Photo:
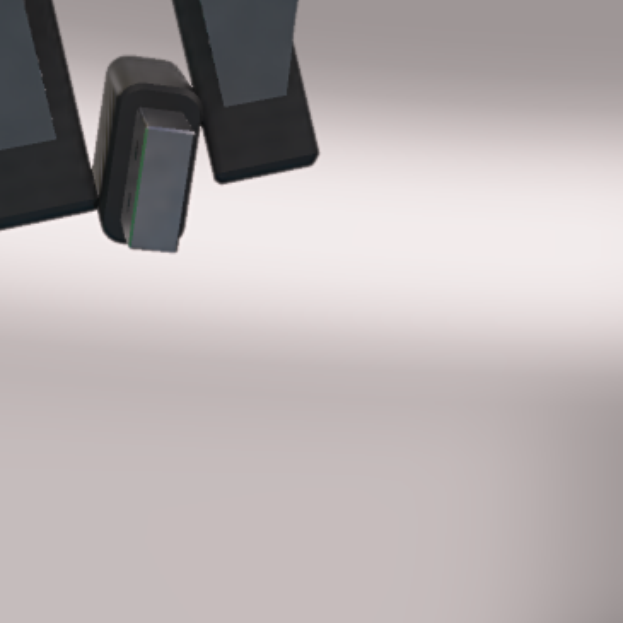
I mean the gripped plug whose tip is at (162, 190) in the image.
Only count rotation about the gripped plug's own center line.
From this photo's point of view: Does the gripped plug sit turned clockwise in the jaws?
Yes
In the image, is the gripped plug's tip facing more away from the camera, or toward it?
Toward
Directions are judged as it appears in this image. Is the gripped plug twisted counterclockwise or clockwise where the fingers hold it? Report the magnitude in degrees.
19.7° clockwise
